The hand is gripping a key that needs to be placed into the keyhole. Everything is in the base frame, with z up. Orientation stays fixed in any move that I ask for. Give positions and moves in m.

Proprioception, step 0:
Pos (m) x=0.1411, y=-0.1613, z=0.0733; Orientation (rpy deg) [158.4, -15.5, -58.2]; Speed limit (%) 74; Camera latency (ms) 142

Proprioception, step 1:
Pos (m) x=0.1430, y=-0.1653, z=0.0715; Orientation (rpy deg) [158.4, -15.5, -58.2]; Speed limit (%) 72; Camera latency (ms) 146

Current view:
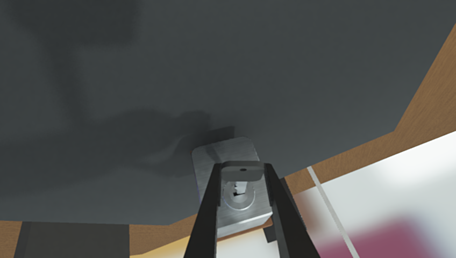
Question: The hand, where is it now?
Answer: x=0.1430, y=-0.1653, z=0.0715
